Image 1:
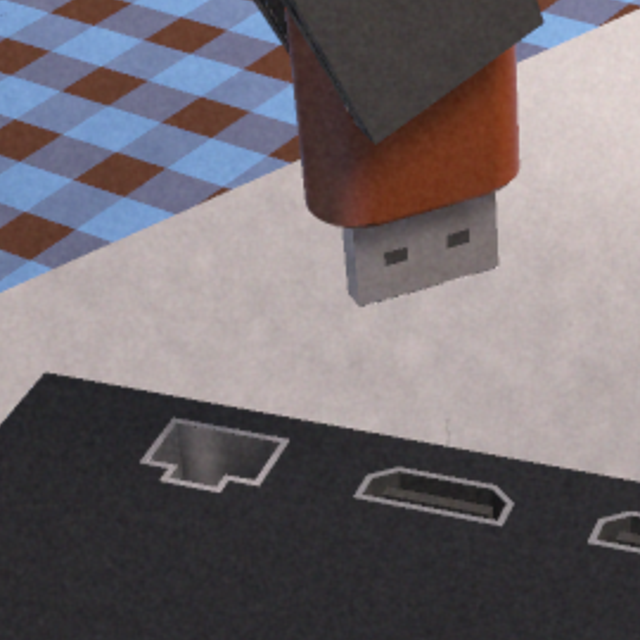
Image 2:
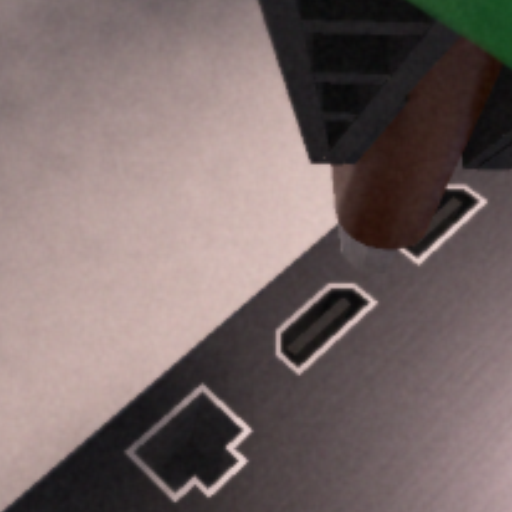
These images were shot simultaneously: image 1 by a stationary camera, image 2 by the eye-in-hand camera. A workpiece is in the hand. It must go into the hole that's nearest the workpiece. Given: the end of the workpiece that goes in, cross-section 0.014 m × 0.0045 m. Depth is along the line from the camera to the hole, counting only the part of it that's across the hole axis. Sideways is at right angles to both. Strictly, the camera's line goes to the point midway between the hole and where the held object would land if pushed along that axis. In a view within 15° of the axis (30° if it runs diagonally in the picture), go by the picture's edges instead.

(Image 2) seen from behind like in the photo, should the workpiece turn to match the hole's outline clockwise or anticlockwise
clockwise
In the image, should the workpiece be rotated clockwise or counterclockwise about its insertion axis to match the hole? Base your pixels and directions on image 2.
clockwise
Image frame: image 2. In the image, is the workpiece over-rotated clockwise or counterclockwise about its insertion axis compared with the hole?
counterclockwise
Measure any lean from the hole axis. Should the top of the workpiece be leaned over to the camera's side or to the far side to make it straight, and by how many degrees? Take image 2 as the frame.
To the far side, 1.8 degrees.
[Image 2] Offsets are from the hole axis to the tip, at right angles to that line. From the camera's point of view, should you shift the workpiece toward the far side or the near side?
The far side
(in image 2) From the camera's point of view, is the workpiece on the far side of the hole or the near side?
The near side
